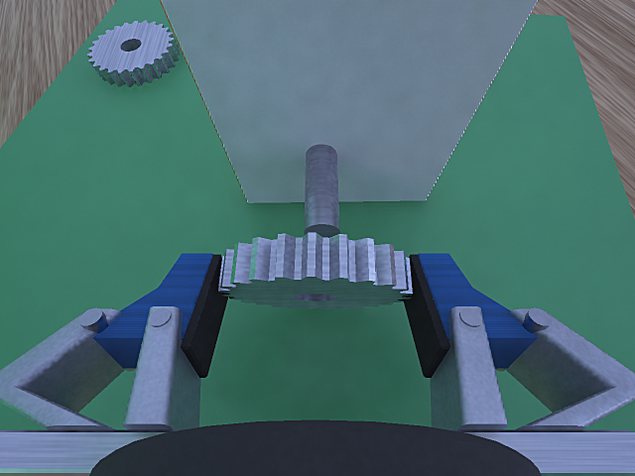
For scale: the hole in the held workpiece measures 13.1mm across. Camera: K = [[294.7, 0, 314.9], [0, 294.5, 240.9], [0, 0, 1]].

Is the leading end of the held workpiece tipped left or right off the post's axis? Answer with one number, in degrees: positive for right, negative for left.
+1.1
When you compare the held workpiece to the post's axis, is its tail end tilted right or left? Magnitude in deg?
1.1° left
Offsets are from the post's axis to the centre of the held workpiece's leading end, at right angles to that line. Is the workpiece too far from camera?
No
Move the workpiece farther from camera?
Yes
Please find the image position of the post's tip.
[321, 232]
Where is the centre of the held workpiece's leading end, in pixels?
[315, 265]
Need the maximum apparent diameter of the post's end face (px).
36
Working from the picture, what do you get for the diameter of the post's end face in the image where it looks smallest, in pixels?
16
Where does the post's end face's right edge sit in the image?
[340, 232]
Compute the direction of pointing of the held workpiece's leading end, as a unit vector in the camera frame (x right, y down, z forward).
[0.02, -0.94, 0.34]
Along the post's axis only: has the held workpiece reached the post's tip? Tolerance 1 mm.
no
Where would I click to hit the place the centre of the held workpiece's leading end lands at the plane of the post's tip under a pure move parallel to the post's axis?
[316, 225]
